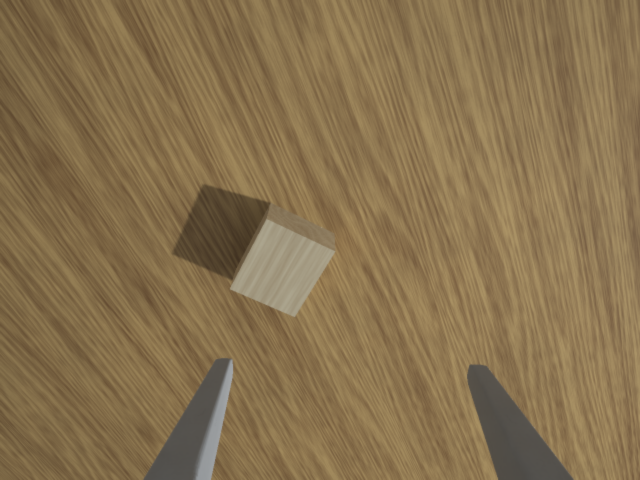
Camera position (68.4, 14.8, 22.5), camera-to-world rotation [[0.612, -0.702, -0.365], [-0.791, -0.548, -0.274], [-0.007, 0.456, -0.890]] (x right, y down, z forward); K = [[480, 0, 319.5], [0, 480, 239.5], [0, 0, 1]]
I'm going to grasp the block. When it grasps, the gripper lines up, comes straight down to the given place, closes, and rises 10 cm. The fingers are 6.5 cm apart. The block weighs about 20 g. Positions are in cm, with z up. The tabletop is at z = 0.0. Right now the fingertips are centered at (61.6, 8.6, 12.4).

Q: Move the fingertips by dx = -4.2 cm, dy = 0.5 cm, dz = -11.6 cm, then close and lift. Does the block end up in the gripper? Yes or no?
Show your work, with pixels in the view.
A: Open fingertips: (217, 255) and (342, 258)
Their height above the table: 0.7 cm
Way in: clear.
The fingers overlap it by 1.2 cm from their tips.
Width at the pads: 4.4 cm
Once gripped, the pads press on it about 25° from head-on.
Weight: about 20 g
Center of mass: (282, 260), 0.1 cm horizontally from the middle of where it's gripped
The pads can hold that.
Answer: Yes

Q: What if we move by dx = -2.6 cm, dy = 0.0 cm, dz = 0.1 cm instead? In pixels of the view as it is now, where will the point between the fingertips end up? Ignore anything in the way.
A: (294, 423)

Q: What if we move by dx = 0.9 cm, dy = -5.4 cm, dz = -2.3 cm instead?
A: (485, 379)

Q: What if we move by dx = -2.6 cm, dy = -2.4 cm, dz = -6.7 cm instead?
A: (348, 323)

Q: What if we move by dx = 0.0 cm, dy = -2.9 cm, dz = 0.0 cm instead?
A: (427, 415)
